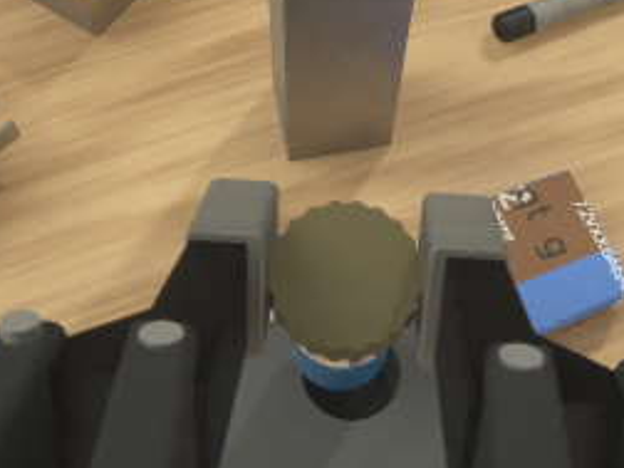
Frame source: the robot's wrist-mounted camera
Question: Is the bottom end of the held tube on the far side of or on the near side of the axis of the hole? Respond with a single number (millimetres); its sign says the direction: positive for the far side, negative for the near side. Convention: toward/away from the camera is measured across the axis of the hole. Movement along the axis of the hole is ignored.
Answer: 3

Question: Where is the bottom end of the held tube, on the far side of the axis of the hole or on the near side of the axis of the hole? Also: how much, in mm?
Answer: Far side, 3 mm

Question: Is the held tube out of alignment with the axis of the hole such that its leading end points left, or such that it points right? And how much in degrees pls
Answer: 0°

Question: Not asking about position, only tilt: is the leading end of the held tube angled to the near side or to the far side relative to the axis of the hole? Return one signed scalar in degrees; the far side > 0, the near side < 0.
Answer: 5

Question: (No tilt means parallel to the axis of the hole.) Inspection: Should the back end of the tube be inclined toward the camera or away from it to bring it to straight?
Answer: The back end should be inclined 5° away from the camera.

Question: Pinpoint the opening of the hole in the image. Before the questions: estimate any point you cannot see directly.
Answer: (351, 372)

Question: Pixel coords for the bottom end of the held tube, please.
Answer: (340, 344)

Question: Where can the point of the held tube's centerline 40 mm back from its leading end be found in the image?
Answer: (345, 281)

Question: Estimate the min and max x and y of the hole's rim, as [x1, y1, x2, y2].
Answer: [301, 325, 400, 420]

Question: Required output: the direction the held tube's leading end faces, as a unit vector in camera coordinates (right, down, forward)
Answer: [-0.10, 0.32, 0.94]

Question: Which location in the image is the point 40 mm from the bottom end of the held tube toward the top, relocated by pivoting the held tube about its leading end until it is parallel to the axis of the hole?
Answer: (347, 256)

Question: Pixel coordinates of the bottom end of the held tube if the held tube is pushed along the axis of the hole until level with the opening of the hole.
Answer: (339, 357)

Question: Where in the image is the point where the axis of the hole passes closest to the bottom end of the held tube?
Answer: (352, 360)
